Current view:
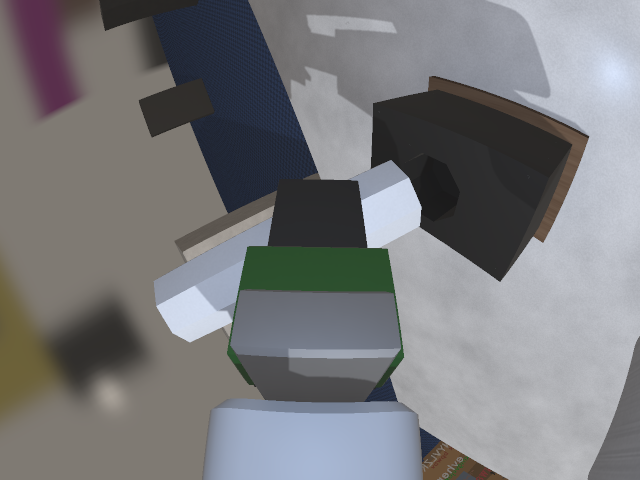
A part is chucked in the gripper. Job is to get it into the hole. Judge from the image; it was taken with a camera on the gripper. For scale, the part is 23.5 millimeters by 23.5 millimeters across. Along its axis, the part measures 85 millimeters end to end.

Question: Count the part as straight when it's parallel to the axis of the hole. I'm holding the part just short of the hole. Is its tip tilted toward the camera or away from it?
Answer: Toward the camera.
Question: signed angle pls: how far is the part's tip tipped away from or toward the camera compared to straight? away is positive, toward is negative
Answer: -21.4°
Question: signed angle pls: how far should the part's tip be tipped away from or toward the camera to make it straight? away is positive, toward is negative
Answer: +21.4°
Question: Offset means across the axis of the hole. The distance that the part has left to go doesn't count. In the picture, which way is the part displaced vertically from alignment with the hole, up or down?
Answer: Up
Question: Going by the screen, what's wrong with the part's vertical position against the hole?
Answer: It's high
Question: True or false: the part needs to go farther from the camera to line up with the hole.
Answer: False
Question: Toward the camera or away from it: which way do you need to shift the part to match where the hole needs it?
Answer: Toward
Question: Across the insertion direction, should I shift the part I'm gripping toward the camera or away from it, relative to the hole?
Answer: I should shift it toward the camera.
